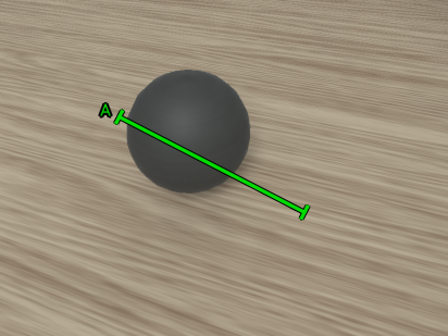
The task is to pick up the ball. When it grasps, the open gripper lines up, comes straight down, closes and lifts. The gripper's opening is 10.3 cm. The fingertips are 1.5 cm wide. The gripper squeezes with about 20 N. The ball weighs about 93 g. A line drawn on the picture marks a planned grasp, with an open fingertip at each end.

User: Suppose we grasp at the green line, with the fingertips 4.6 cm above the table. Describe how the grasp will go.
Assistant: A finger catches its edge, and pushes it aside.
